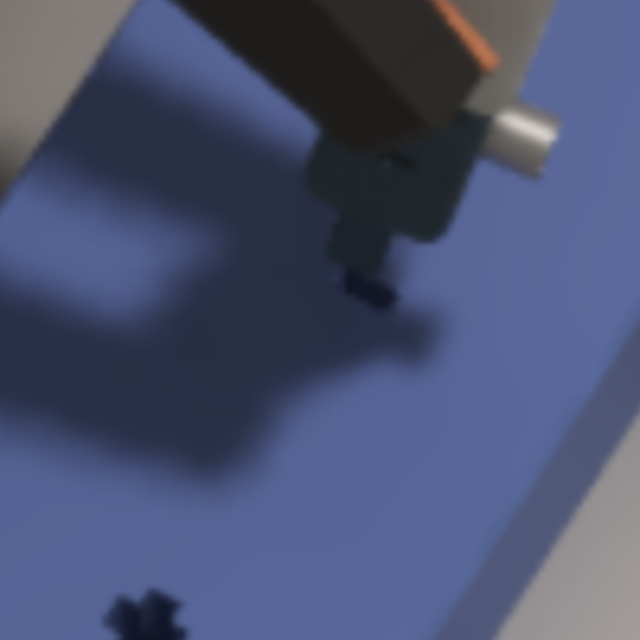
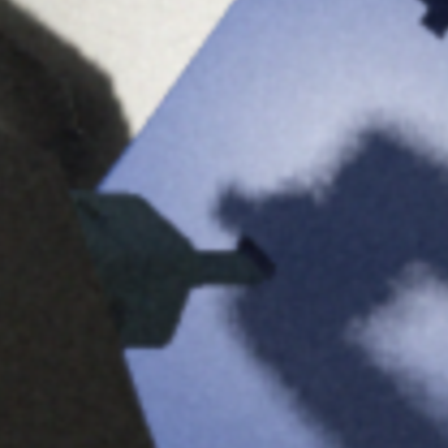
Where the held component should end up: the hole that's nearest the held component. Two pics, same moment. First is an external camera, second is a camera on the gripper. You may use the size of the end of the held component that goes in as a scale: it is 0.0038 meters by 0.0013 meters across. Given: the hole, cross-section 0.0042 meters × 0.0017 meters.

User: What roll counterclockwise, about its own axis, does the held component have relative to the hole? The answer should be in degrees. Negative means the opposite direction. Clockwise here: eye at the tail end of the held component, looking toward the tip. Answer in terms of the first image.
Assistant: 13

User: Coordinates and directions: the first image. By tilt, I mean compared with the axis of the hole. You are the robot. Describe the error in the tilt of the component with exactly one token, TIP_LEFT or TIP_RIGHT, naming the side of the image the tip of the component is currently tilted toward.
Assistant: TIP_LEFT

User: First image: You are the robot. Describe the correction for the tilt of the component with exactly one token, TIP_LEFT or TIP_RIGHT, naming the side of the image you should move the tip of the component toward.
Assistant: TIP_RIGHT

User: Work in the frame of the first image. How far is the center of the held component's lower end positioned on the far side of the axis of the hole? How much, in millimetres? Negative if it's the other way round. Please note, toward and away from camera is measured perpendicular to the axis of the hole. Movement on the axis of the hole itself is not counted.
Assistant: 1

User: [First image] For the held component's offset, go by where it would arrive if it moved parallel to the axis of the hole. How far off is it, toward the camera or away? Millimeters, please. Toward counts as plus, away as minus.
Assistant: -1 mm

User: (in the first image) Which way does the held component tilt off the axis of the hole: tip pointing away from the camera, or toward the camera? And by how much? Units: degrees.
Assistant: 0°
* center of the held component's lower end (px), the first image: (352, 260)
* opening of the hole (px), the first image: (367, 289)
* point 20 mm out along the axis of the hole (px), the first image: (355, 125)
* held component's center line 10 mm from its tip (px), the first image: (383, 179)
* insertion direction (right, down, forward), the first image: [-0.03, 0.27, 0.96]
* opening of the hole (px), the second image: (255, 257)
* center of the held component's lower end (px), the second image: (248, 268)
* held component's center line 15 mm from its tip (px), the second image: (117, 268)
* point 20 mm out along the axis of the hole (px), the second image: (127, 269)
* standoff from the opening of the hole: 3 mm
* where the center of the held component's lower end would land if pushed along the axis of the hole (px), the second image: (263, 266)
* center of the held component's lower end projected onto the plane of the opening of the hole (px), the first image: (353, 281)
